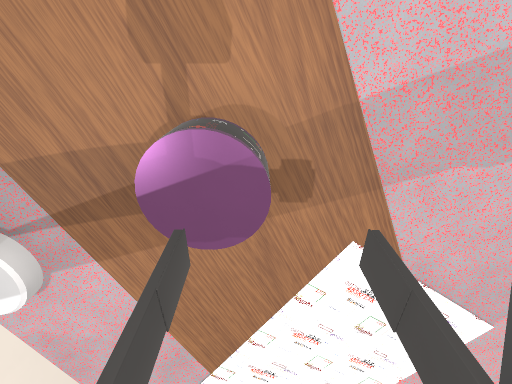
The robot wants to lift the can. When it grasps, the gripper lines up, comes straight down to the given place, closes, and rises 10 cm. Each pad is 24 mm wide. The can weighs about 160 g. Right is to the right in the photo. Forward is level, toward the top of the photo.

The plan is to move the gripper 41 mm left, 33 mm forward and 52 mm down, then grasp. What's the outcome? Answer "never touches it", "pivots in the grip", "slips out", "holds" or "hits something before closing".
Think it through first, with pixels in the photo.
Open fingertips: [137, 152] and [278, 152]
Their height above the table: 21 mm
Way in: clear.
The fingers overlap it by 14 mm from their tips.
Width at the pads: 79 mm
Once gripped, the pads press on it about 20° from head-on.
Weight: about 160 g
Center of mass: [208, 185], 24 mm horizontally from the middle of where it's gripped
The pads can hold that.
Answer: holds

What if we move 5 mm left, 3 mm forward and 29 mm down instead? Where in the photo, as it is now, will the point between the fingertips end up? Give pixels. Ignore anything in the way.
[264, 211]

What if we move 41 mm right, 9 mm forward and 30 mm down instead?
[340, 202]

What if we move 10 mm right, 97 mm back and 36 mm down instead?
[280, 311]

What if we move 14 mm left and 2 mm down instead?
[247, 244]

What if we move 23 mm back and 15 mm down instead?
[272, 261]

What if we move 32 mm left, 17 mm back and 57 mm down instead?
[226, 214]

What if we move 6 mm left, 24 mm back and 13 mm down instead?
[262, 264]
